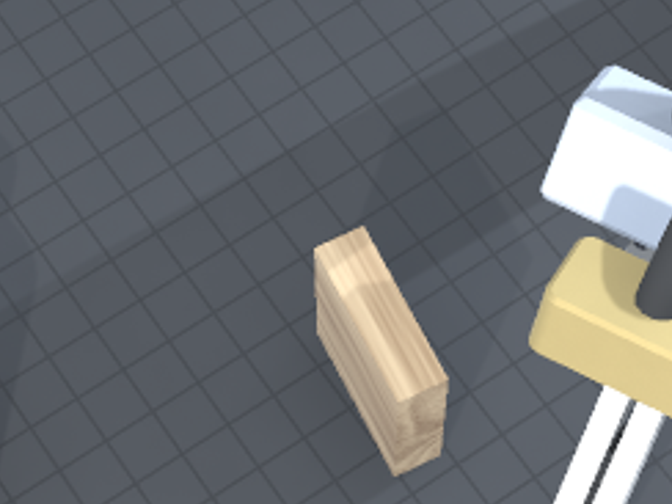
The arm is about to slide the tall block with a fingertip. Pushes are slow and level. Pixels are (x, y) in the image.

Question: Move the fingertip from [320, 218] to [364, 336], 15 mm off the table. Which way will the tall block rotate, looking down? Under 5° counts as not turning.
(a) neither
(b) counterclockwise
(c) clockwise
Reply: a
